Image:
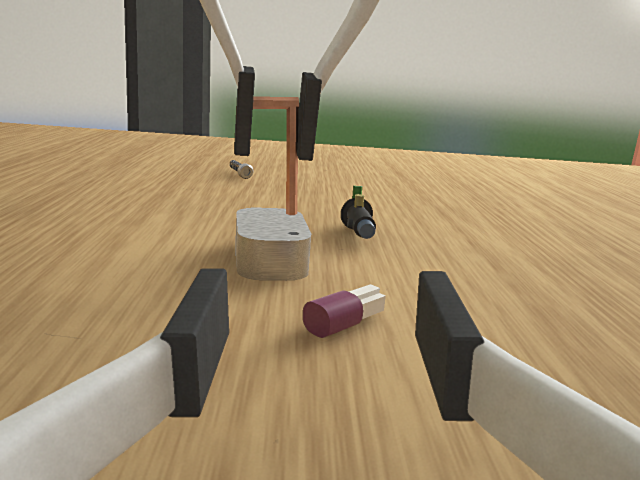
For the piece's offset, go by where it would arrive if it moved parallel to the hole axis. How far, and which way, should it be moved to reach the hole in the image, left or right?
1.5 mm right
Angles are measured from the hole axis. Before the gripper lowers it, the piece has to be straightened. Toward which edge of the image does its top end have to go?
Right
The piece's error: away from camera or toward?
Toward the camera.
